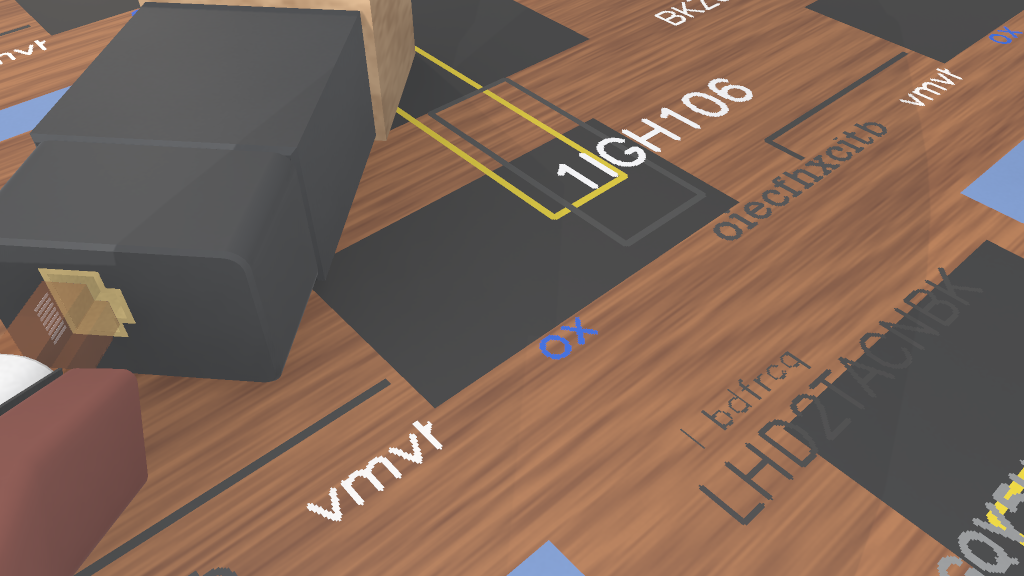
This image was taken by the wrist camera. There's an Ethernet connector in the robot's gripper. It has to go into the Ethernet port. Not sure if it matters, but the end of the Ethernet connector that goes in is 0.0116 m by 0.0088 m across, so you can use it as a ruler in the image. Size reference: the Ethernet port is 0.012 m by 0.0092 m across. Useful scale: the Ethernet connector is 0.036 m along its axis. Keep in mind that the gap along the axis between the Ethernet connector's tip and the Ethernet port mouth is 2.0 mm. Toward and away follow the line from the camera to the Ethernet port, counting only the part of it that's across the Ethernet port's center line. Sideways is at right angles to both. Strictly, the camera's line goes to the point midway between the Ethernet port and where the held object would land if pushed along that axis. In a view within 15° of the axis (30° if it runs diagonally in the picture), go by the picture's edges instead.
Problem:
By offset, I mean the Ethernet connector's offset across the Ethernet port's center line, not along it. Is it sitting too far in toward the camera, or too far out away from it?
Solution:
Too far in toward the camera
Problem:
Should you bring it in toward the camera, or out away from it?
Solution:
Out away from it
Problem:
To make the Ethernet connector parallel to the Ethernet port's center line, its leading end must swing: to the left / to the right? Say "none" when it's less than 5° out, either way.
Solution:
none
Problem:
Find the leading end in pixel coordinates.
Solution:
[79, 309]
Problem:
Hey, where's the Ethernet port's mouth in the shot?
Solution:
[85, 303]
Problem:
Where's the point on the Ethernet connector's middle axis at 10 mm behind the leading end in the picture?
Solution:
[46, 360]
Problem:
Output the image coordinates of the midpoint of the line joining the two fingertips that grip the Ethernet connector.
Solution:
[19, 427]
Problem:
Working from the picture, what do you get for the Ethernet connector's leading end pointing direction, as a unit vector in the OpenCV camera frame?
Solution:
[0.10, -0.70, 0.71]
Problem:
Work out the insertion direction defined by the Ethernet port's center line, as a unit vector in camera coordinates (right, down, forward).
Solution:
[0.08, -0.70, 0.71]
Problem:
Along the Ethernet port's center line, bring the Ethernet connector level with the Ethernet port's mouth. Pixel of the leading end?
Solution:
[85, 299]
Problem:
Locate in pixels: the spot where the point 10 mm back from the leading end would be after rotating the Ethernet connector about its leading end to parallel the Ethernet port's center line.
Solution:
[47, 360]
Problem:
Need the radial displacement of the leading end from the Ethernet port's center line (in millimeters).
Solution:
1.0 mm
